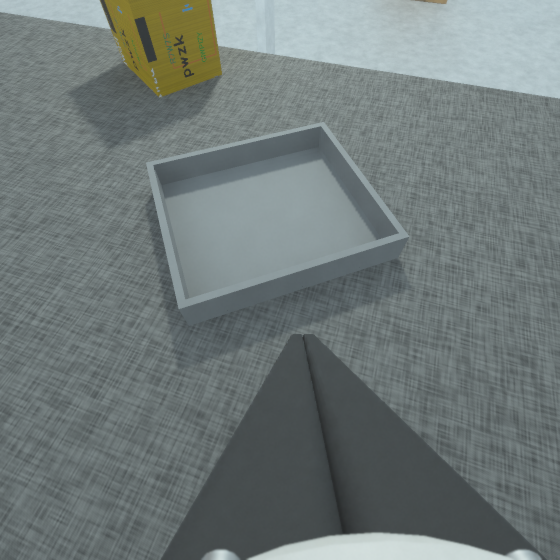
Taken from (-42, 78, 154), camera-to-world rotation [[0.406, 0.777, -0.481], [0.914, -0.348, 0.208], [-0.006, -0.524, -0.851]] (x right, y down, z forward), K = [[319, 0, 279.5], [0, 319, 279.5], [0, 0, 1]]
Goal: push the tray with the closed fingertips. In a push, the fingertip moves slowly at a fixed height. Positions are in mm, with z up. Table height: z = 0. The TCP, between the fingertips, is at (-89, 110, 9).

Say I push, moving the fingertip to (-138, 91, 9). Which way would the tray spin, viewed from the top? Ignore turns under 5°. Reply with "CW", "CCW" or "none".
CW

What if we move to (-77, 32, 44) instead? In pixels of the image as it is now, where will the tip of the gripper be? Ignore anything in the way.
(104, 425)

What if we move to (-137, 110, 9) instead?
(264, 263)
